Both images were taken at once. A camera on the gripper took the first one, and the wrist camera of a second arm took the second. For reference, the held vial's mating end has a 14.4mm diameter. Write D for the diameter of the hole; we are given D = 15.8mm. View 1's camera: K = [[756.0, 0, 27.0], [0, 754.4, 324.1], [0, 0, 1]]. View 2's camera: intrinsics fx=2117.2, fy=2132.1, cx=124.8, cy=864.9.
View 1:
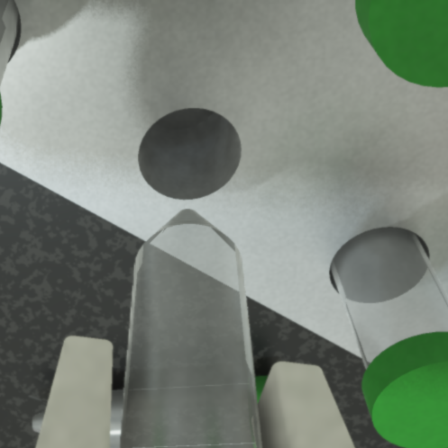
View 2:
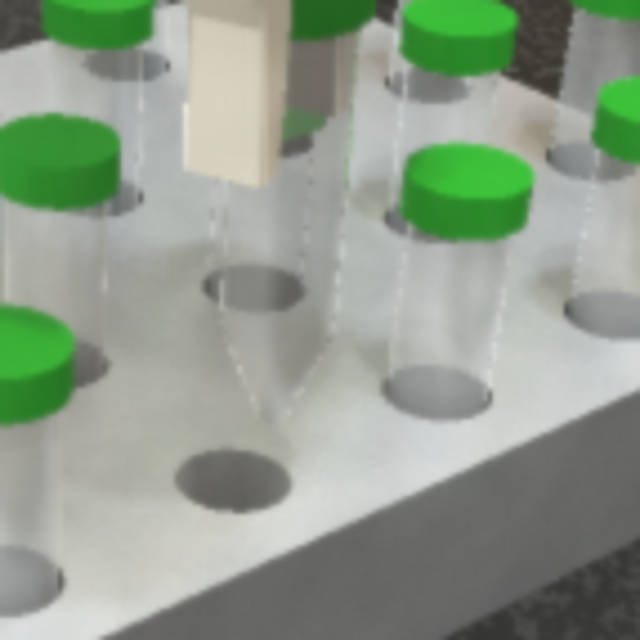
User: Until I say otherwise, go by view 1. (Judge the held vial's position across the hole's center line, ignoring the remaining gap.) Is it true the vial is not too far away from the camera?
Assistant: No
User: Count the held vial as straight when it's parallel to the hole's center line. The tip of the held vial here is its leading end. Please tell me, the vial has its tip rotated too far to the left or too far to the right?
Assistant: Too far to the right.
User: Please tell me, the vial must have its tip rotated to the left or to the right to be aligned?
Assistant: To the left.
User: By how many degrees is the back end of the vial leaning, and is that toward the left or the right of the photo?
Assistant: 3.0°, toward the left.
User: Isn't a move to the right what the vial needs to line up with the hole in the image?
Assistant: Yes
